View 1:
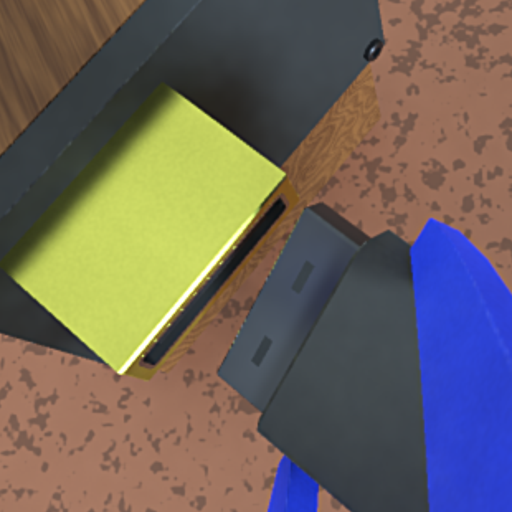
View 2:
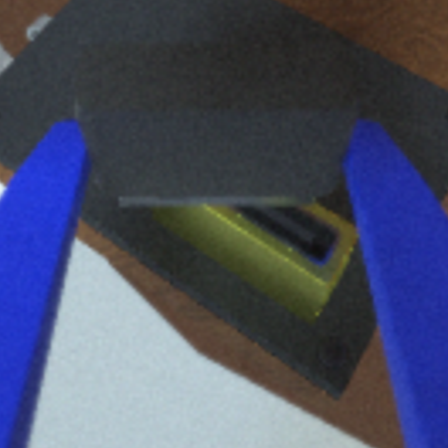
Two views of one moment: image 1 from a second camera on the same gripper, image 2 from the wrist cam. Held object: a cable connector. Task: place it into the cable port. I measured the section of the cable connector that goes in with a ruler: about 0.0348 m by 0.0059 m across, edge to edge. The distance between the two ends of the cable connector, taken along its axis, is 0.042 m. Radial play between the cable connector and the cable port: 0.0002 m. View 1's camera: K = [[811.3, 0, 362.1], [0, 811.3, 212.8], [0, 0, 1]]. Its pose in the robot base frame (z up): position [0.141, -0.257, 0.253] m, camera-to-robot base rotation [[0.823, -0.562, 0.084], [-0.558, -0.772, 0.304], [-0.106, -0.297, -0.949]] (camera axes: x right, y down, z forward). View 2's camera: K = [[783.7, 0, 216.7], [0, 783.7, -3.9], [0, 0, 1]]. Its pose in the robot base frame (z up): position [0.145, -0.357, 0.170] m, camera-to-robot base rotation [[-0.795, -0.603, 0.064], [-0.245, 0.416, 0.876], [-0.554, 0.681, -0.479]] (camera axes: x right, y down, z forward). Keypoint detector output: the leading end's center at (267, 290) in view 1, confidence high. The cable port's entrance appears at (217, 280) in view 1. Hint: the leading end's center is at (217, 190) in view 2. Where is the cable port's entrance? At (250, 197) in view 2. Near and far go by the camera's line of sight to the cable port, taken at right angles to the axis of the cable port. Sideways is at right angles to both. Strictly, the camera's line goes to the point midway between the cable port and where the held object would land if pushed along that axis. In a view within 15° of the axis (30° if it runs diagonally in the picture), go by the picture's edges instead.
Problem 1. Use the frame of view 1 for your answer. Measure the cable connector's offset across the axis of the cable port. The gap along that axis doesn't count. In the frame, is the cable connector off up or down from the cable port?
up
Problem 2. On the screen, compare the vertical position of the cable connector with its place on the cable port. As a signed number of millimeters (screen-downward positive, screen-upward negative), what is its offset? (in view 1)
-4 mm
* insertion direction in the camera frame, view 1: [-0.78, -0.57, 0.27]
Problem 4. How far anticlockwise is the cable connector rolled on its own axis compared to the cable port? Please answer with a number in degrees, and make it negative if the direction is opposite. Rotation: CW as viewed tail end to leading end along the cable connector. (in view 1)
34
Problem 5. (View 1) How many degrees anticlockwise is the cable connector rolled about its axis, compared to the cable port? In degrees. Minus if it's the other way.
34
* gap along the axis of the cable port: 10 mm
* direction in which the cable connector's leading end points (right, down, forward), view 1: [-0.78, -0.57, 0.27]
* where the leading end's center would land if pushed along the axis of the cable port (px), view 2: (217, 209)
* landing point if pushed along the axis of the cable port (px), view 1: (223, 255)
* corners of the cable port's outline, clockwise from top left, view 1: (279, 196), (286, 207), (154, 365), (140, 360)
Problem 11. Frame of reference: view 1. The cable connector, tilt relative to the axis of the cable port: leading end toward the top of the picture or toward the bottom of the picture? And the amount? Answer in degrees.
0 degrees
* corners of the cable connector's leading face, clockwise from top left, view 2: (122, 175), (312, 174), (315, 206), (120, 206)
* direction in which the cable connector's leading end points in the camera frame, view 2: [0.00, 0.58, 0.82]
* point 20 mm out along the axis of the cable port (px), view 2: (253, 155)
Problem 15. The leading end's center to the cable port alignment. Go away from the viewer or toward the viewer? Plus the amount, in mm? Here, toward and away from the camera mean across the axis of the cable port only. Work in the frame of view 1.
away, 5 mm
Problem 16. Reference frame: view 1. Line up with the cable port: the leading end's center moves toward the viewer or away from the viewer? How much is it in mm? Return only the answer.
away, 5 mm
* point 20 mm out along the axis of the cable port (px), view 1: (305, 353)
